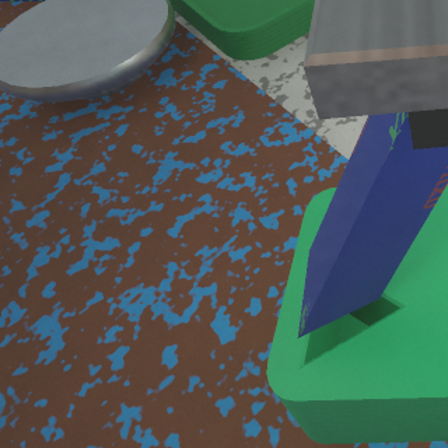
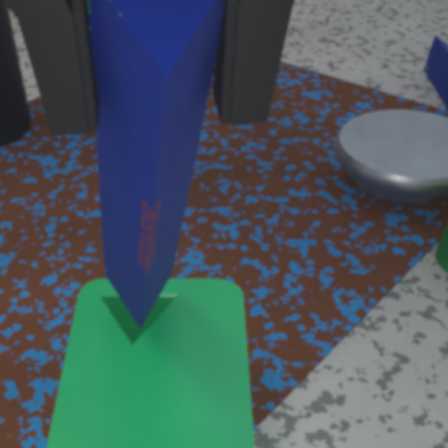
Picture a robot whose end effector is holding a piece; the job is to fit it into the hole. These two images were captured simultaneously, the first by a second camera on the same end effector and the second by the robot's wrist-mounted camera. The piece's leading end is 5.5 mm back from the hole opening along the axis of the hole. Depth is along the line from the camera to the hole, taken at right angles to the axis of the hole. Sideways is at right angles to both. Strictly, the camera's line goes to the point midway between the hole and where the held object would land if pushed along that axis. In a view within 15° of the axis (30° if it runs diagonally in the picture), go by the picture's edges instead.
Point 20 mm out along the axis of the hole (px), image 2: [131, 262]
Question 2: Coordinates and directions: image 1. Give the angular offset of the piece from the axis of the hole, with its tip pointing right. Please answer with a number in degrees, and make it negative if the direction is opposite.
-24
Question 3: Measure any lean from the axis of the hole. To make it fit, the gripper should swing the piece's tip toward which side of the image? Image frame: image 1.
Right
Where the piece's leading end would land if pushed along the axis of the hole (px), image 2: [140, 304]
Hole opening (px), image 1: [343, 307]
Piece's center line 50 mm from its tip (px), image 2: [146, 206]
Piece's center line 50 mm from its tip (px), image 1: [392, 170]
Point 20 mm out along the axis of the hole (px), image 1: [329, 272]
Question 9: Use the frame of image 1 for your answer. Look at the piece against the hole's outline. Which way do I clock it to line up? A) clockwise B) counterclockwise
A
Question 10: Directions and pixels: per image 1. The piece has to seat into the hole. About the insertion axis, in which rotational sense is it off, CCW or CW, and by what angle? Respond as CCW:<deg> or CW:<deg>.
CCW:6
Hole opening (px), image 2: [136, 310]
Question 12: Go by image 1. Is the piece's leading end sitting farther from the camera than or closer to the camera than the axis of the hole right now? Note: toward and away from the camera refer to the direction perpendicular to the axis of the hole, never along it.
Farther
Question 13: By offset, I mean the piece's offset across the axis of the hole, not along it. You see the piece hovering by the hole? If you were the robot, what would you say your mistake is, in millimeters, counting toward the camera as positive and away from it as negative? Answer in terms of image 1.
-2.4 mm
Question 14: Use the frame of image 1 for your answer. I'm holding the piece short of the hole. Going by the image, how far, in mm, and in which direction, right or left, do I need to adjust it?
1.7 mm, right
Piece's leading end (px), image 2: [139, 292]
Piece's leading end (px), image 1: [329, 294]
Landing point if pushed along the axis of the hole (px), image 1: [333, 303]
